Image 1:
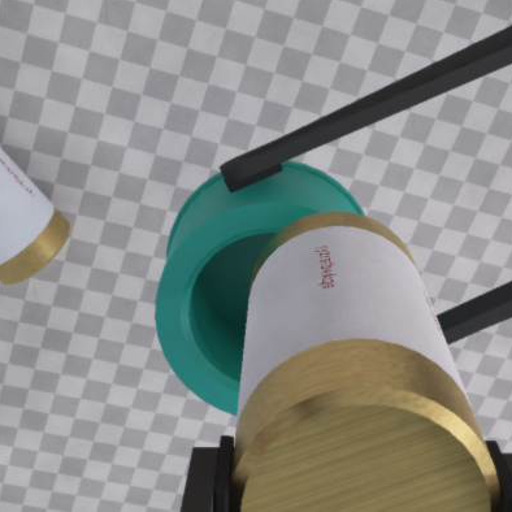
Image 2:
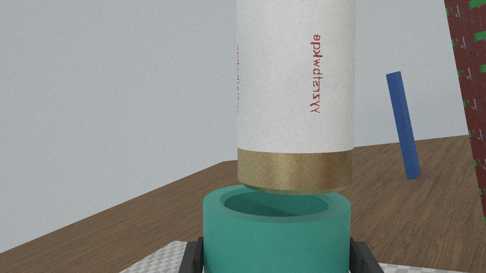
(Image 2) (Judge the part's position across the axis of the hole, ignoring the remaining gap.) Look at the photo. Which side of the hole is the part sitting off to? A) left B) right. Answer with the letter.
B
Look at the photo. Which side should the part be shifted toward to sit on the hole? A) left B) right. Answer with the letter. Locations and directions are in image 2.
A
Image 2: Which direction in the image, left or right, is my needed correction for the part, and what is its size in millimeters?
Left, 7.4 mm
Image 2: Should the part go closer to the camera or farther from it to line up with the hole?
Farther
